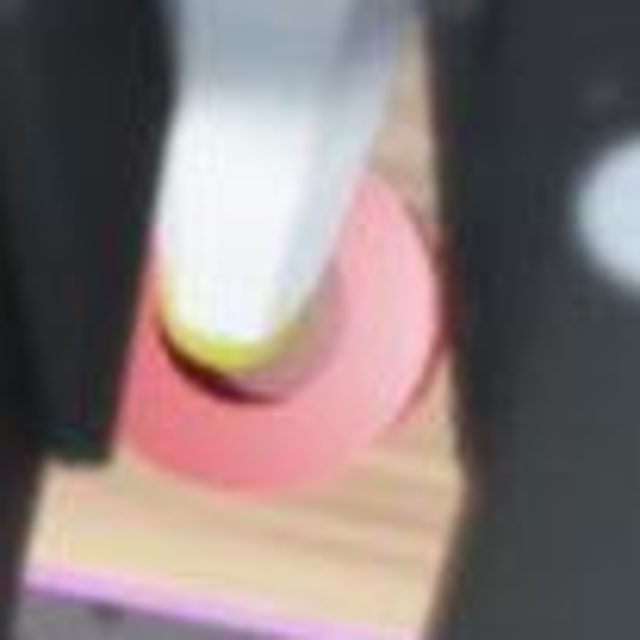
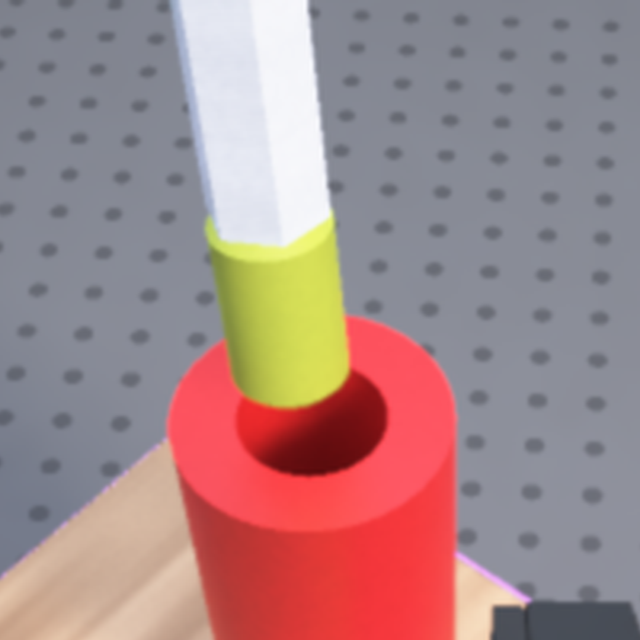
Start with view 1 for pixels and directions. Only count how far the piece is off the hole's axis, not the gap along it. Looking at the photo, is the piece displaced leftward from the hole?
Yes
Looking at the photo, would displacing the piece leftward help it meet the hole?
No
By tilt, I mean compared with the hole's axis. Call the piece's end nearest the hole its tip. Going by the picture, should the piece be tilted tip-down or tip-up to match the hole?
tip-up
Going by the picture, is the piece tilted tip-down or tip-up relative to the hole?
tip-down
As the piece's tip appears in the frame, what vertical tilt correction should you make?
Tip tilted up
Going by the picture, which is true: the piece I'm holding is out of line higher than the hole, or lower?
higher
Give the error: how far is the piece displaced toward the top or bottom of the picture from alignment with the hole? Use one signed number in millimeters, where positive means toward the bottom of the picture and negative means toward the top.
-0.9 mm
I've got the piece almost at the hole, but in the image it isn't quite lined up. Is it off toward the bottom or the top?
top
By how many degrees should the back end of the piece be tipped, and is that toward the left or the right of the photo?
6°, toward the left.
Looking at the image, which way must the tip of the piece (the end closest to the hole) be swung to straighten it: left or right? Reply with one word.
right
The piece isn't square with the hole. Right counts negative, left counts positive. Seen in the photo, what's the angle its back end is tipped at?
-6°
